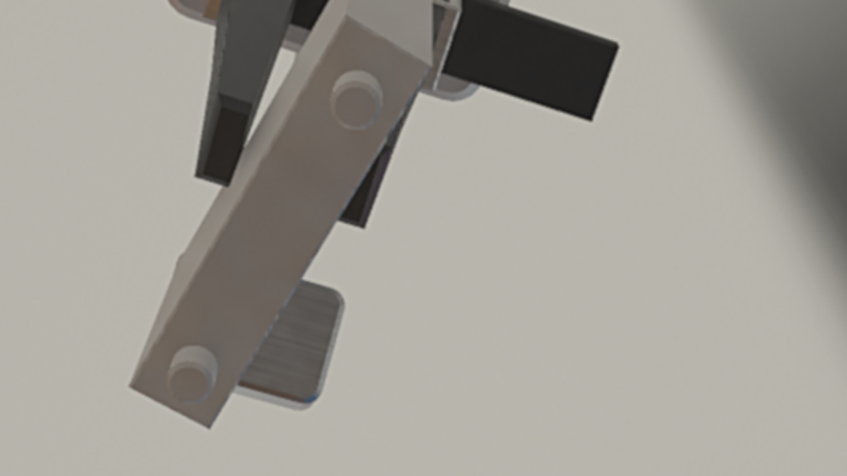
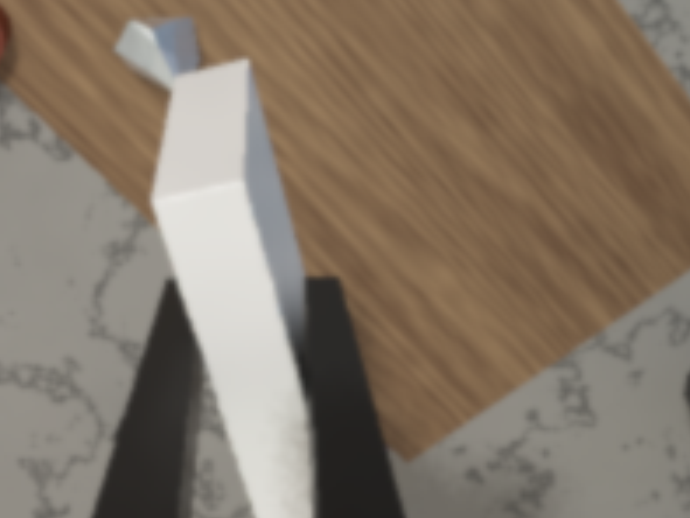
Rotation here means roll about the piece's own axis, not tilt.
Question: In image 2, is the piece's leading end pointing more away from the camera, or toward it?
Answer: away
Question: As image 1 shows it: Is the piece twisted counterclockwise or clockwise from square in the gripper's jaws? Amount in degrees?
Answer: clockwise, 13.3 degrees
